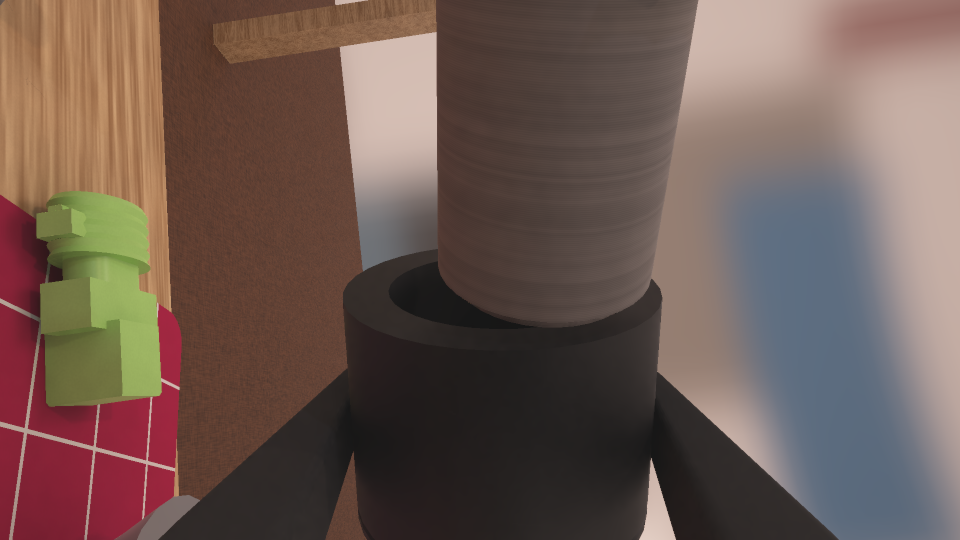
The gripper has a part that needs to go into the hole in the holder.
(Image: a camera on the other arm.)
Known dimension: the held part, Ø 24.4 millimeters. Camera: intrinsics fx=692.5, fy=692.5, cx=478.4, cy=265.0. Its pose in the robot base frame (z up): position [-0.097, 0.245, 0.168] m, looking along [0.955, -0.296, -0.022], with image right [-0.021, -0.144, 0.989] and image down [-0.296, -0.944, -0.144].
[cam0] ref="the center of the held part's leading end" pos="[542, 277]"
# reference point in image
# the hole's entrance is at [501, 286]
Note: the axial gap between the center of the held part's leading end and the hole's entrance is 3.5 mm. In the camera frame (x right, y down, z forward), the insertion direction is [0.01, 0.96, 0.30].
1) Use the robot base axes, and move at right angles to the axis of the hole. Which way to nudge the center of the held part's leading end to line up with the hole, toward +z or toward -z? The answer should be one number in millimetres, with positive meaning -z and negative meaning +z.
4

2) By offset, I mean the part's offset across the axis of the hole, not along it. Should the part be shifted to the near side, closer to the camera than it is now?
No

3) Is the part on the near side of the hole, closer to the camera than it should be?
Yes

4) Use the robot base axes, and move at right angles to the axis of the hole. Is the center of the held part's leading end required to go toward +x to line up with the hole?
Yes

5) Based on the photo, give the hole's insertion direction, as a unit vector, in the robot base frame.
[0.00, -0.99, -0.13]

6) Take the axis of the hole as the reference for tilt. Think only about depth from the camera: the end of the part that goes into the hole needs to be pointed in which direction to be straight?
Toward the camera

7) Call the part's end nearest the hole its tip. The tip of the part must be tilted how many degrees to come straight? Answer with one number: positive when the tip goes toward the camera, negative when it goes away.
+12°

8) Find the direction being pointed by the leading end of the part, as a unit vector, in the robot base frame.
[0.21, -0.96, -0.16]

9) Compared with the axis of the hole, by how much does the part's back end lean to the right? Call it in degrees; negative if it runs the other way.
3

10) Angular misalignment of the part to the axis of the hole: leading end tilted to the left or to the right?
Left

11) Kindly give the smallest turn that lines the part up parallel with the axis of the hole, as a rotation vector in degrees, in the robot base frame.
[-2, 2, -12]
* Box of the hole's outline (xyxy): [389, 254, 614, 328]
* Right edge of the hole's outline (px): [613, 287]
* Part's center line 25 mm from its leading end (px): [559, 60]
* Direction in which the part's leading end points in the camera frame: [-0.02, 0.87, 0.49]
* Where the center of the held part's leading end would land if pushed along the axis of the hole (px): [541, 306]
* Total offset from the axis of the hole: 9 mm
